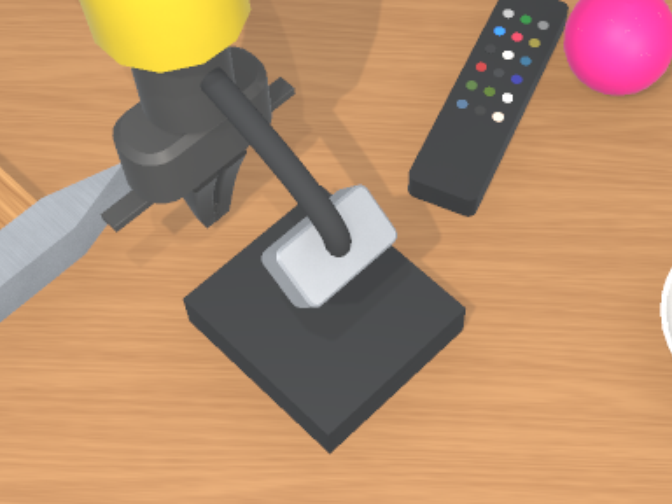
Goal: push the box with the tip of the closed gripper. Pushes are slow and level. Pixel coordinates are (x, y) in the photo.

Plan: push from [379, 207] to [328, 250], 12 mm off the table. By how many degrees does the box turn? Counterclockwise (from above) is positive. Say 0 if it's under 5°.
14
